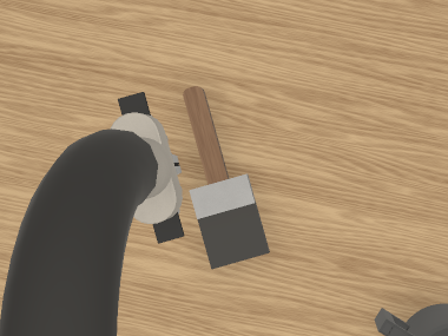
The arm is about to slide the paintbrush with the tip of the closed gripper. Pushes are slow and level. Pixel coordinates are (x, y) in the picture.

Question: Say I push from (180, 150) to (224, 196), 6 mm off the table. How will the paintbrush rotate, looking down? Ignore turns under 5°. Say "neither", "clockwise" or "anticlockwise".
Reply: neither
